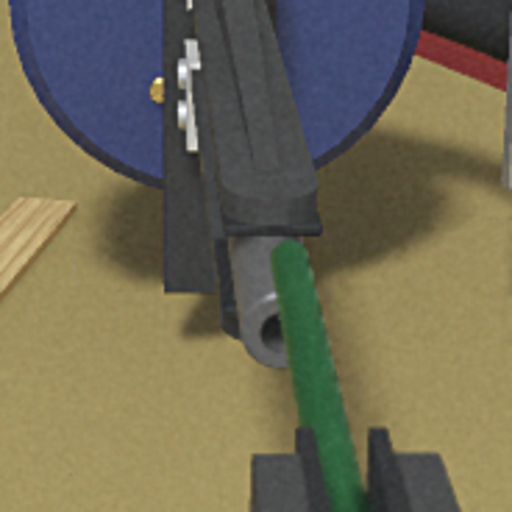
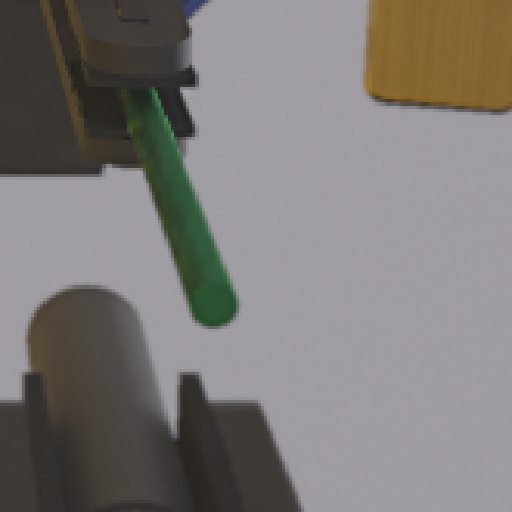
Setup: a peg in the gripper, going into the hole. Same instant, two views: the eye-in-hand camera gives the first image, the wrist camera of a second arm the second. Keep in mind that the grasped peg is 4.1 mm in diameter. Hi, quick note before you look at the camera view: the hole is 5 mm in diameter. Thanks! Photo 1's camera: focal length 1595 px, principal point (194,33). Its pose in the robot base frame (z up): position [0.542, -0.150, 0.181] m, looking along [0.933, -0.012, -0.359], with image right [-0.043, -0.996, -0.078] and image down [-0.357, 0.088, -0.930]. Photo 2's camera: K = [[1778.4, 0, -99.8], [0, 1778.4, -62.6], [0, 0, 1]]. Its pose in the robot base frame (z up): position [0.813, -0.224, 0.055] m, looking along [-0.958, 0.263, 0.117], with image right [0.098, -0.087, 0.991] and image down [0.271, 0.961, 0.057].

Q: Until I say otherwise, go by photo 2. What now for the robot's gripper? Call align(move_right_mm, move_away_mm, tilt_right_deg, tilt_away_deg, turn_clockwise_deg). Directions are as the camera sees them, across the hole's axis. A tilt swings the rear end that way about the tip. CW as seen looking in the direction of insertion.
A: align(-10.4, -3.1, 0, -1, 0)
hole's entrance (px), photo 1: (283,332)
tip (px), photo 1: (289,258)
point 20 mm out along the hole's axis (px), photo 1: (301,424)
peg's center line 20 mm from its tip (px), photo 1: (307,344)
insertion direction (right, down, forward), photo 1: [-0.04, -0.26, 0.96]
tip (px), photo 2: (214,307)
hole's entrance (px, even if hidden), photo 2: (84,336)
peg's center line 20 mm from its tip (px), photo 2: (177,206)
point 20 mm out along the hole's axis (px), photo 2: (61,227)
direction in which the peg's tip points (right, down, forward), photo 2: [0.00, 0.26, -0.97]
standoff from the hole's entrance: 5 mm
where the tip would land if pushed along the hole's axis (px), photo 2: (225,336)
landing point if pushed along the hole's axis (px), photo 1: (284,239)
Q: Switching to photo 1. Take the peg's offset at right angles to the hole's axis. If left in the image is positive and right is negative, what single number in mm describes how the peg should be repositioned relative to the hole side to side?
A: +2 mm
